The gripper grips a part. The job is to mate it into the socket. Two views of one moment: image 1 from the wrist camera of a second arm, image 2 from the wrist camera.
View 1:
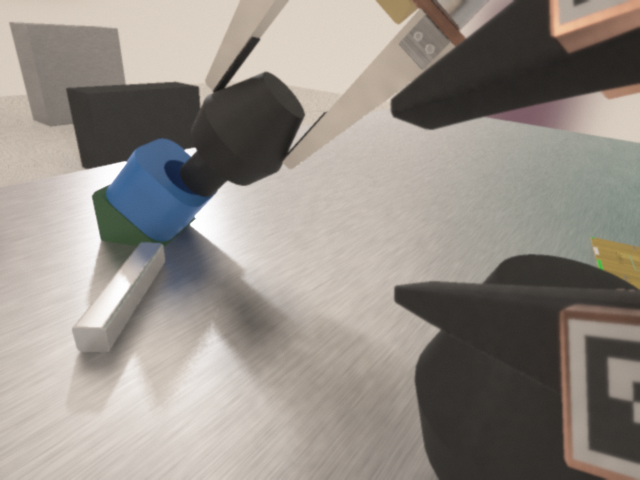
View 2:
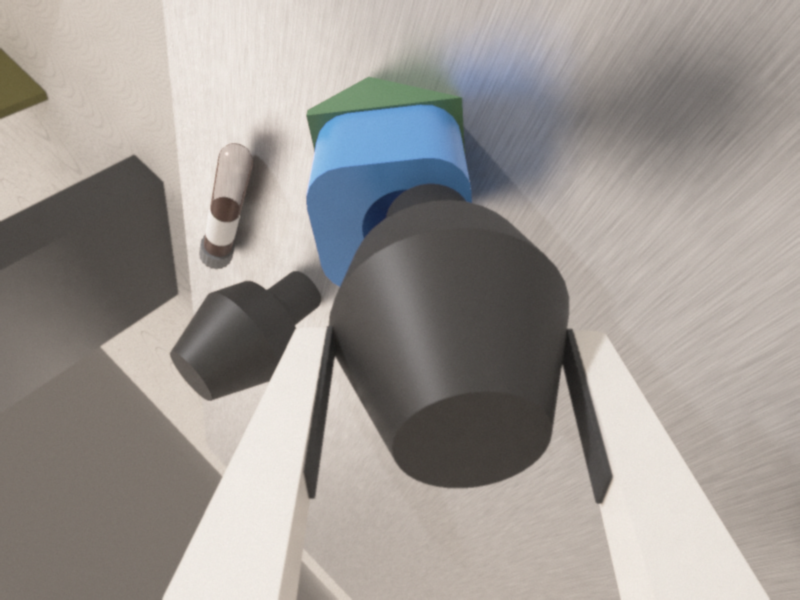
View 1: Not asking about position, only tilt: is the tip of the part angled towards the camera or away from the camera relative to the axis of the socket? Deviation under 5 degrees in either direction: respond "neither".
neither

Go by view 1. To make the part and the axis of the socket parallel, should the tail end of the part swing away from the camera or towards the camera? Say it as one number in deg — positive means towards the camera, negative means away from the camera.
-1

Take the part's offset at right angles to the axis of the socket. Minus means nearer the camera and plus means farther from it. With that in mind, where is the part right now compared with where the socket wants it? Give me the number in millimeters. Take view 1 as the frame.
+3 mm

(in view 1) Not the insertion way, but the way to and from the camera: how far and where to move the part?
3 mm closer to the camera

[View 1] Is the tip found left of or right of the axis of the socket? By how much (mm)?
right, 7 mm

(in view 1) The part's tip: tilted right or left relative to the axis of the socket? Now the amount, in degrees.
left, 4 degrees

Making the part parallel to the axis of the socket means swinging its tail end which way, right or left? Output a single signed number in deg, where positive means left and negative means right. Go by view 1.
4
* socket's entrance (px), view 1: x=185, y=177
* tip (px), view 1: x=196, y=181
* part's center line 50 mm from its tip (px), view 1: x=248, y=130
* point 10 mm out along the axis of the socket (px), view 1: x=194, y=166
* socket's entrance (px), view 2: x=408, y=229
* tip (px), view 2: x=428, y=219
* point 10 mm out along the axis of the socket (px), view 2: x=408, y=249
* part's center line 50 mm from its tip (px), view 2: x=451, y=336
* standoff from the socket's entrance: 1 mm
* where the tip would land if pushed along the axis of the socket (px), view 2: x=427, y=217
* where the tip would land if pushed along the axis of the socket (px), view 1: x=195, y=182
